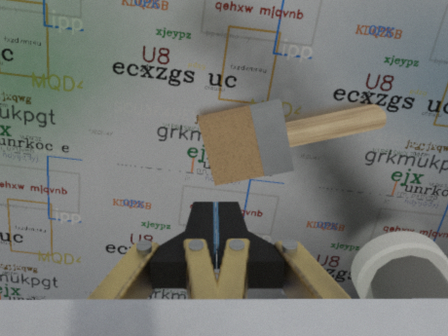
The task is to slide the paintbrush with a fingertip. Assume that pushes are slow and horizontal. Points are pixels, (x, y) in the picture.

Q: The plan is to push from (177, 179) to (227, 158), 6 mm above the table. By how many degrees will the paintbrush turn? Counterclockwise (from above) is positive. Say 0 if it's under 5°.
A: 0
